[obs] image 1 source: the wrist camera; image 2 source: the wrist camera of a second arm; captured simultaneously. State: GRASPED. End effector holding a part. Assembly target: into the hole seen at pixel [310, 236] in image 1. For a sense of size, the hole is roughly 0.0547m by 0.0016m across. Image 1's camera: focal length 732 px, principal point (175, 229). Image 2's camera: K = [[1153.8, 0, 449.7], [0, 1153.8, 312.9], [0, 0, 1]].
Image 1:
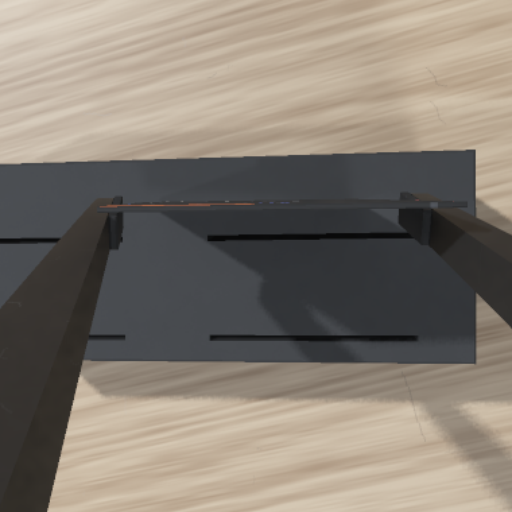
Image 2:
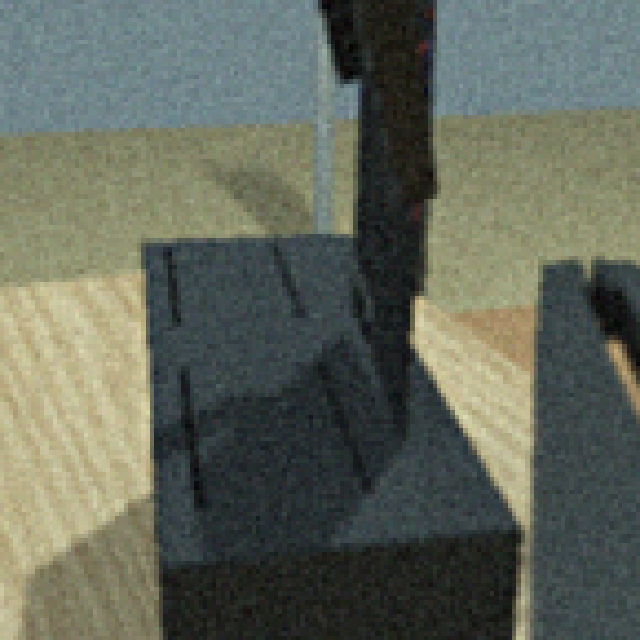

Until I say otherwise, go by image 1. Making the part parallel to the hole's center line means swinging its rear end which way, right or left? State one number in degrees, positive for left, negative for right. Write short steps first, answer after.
Tip at (248, 202)
50 mm back along its center line: (262, 204)
If it were straight, that would be at (238, 206)
The difference has a component of 23.6 px right
At about 5.14 px/mm, that's 23.6 / 5.14 = 4.6 mm
Its rear end leans asin(4.6 / 50) = 5° that way, so its tip points left
=> 5
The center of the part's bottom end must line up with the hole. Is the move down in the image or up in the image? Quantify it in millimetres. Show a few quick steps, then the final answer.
Tip at (248, 202), hole at (310, 236)
Gap along the axis ≈ 2.6 mm
Pushed straight in, it lands at (249, 202)
Its miss has a component of 34.3 px up in the image
Scale that way ≈ 3.76 px/mm
Offset = 34.3 / 3.76 = 9.1 mm
=> 9.1 mm down
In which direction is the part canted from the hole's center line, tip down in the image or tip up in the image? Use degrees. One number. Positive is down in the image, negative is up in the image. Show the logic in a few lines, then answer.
Tip at (248, 202)
50 mm back along its center line: (262, 204)
If it were straight, that would be at (238, 206)
The difference has a component of 2.3 px up in the image
At about 5.12 px/mm, that's 2.3 / 5.12 = 0.4 mm
Its rear end leans asin(0.4 / 50) = 0° that way
=> 0
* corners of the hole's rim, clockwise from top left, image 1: (210, 235), (414, 232), (414, 238), (210, 241)
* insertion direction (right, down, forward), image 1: [0.14, -0.05, 0.99]
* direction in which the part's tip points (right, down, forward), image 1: [0.05, -0.05, 1.00]
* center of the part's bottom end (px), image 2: (375, 367)
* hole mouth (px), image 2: (341, 418)
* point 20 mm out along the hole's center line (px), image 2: (342, 317)
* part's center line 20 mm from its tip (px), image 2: (380, 275)
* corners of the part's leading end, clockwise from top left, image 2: (350, 309), (355, 309), (404, 436), (399, 437)
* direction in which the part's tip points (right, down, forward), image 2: [-0.07, 0.89, 0.44]
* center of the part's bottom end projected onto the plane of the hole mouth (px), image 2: (375, 379)
